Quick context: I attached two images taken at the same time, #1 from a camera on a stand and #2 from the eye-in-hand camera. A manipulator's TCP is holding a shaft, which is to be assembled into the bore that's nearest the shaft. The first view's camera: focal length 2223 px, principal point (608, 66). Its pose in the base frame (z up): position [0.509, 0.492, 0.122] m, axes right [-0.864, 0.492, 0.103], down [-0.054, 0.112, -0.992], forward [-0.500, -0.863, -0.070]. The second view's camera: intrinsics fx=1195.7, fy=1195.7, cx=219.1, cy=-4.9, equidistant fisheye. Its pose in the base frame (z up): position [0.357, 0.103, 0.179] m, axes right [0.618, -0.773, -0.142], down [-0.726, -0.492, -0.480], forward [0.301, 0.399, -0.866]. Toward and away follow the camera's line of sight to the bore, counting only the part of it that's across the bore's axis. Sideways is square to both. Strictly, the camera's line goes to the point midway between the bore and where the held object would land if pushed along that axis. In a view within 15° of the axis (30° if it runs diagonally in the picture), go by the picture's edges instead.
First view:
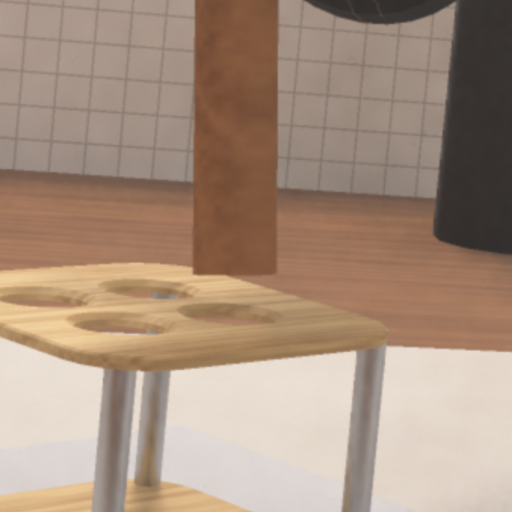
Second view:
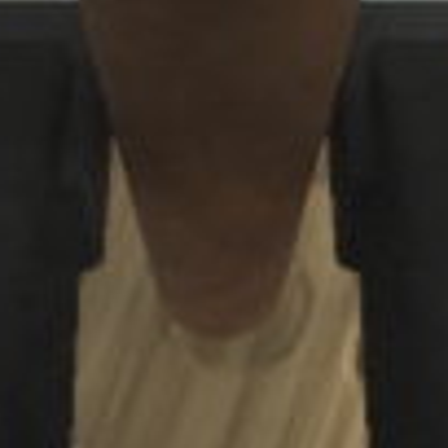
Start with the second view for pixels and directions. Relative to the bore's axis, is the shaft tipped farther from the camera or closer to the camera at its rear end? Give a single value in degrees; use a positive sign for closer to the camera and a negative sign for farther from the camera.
7.5
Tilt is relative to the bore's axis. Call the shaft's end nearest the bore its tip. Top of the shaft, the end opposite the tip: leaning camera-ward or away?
Camera-ward
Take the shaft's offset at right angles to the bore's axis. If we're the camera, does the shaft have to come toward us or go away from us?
toward us
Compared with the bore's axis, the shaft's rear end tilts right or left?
right
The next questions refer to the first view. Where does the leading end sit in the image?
(234, 274)
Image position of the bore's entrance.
(230, 313)
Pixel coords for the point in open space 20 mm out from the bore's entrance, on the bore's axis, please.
(241, 197)
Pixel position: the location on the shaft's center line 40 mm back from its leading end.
(236, 38)
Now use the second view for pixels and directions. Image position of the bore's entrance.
(233, 300)
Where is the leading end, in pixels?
(219, 275)
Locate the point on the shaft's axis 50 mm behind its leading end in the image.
(219, 133)
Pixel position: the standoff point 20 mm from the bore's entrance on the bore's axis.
(207, 250)
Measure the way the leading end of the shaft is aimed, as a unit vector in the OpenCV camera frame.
[0.00, 0.42, 0.91]
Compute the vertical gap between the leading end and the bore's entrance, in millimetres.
7.0 mm
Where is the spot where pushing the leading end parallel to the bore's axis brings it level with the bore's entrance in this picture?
(228, 292)
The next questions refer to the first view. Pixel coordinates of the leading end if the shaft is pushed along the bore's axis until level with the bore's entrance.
(231, 314)
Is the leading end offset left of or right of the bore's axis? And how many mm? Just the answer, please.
right, 0.1 mm
